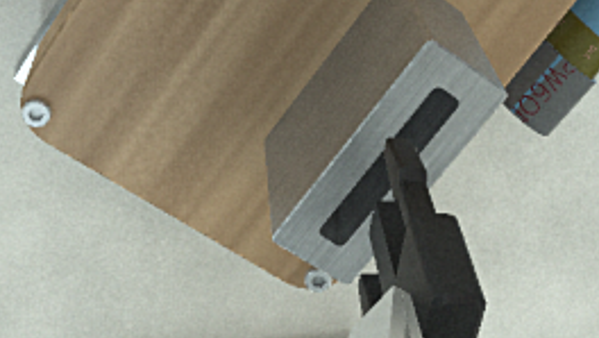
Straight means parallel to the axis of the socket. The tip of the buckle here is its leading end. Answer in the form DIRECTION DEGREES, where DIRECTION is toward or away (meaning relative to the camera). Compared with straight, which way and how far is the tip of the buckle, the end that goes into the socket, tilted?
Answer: toward 5
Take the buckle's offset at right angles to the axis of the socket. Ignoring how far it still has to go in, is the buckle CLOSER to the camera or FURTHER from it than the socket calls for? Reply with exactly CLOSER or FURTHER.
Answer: FURTHER
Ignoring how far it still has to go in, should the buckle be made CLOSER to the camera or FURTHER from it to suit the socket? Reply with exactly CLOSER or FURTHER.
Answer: CLOSER
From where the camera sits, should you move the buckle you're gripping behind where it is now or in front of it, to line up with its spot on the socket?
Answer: In front
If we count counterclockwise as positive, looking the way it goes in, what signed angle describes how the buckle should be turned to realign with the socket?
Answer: -29°
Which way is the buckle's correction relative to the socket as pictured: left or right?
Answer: Right
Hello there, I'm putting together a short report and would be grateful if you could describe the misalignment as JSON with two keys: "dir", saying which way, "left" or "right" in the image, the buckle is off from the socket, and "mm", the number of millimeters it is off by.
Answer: {"dir": "left", "mm": 3}
